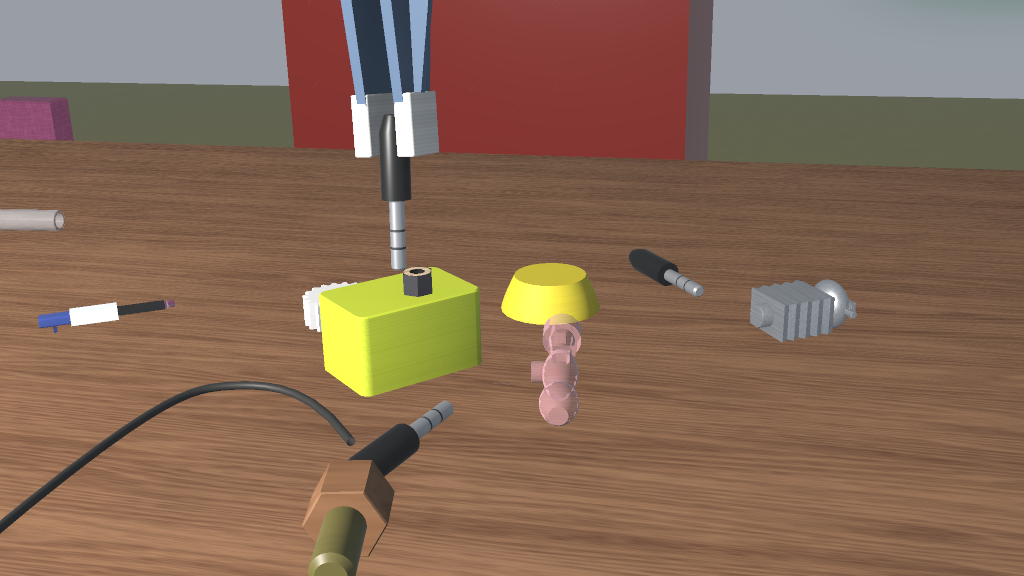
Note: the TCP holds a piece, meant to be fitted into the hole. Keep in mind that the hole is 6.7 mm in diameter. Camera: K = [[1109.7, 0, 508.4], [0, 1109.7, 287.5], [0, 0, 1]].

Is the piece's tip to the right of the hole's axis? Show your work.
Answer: Tip at (398, 269), hole at (417, 271)
Gap along the axis ≈ 2.1 mm
Pushed straight in, it lands at (399, 274)
Its miss has a component of 18.0 px to the left
Scale that way ≈ 2.36 px/mm
Offset = 18.0 / 2.36 = 7.6 mm
Answer: No
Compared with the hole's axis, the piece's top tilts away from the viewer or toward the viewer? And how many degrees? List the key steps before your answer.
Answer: Tip at (398, 269)
50 mm back along its center line: (394, 151)
If it were straight, that would be at (392, 153)
The difference has a component of 3.1 px away from the viewer
At about 0.52 px/mm, that's 3.1 / 0.52 = 6.0 mm
Its top leans asin(6.0 / 50) = 7° that way, so its tip points toward the viewer
Answer: Away, 7°
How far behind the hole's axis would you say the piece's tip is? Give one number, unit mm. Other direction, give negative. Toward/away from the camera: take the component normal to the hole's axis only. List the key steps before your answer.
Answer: Tip at (398, 269), hole at (417, 271)
Gap along the axis ≈ 2.1 mm
Pushed straight in, it lands at (399, 274)
Its miss has a component of 1.9 px toward the viewer
Scale that way ≈ 0.74 px/mm
Offset = 1.9 / 0.74 = 2.6 mm
Answer: -2.6
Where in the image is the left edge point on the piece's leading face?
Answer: (393, 269)
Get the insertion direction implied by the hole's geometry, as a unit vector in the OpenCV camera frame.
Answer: [0.02, 0.94, 0.33]
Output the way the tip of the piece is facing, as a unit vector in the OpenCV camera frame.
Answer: [0.01, 0.98, 0.22]
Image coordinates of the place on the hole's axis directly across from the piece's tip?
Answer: (416, 266)
